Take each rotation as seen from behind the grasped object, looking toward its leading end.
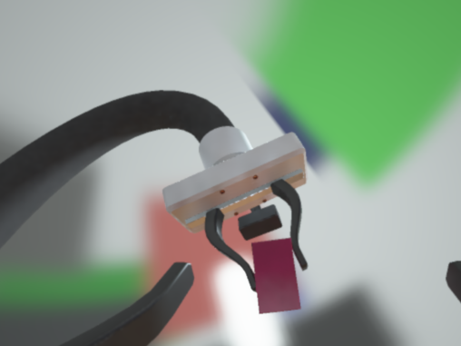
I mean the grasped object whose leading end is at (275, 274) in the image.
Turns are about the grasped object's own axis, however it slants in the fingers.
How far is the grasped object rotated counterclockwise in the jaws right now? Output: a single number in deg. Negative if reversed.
17
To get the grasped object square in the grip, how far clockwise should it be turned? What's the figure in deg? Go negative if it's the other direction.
17
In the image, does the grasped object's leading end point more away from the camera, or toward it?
toward
